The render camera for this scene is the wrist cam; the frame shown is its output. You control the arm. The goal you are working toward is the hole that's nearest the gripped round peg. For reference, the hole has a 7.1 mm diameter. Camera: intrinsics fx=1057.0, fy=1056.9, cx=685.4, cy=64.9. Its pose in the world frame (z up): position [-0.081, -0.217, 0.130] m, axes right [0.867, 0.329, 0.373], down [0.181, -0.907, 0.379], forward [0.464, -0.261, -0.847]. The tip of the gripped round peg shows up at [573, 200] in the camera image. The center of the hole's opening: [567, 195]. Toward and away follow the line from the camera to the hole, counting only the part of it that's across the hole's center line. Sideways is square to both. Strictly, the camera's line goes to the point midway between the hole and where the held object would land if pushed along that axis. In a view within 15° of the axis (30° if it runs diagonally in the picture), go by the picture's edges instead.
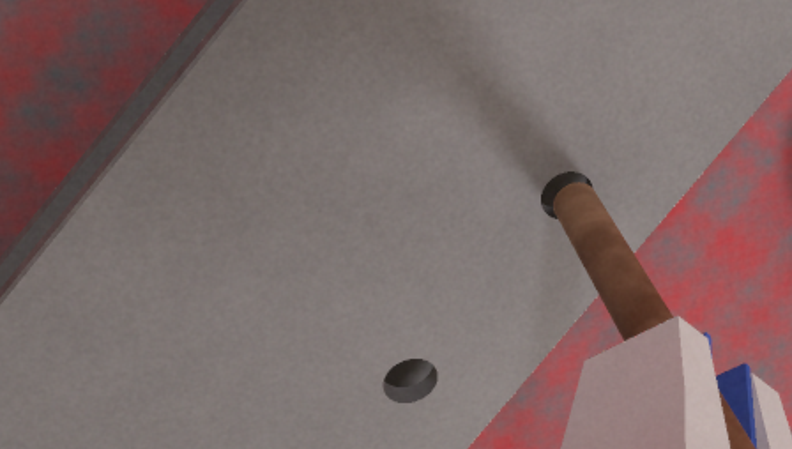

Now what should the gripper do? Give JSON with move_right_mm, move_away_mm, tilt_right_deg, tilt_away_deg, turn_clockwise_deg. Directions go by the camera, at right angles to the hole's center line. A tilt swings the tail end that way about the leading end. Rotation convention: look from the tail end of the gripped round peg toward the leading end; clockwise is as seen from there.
{"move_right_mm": -0.4, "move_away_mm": -0.3, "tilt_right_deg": 0, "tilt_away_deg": 0, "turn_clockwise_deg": 0}
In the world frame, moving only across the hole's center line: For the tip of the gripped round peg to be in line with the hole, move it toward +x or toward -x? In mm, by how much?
-x, 0.5 mm
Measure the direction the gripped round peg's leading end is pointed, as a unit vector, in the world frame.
[0.00, 0.00, -1.00]
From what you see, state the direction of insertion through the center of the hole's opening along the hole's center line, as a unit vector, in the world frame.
[0.00, 0.00, -1.00]
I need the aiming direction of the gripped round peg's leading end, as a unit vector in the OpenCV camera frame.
[-0.37, -0.38, 0.85]
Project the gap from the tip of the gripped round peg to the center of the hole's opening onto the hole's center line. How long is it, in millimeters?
1.3 mm
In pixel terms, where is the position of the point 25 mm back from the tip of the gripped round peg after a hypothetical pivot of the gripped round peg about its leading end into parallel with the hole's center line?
[638, 311]
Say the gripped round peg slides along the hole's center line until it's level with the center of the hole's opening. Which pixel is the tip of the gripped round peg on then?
[571, 195]
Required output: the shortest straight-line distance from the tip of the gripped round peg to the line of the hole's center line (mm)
0.5 mm
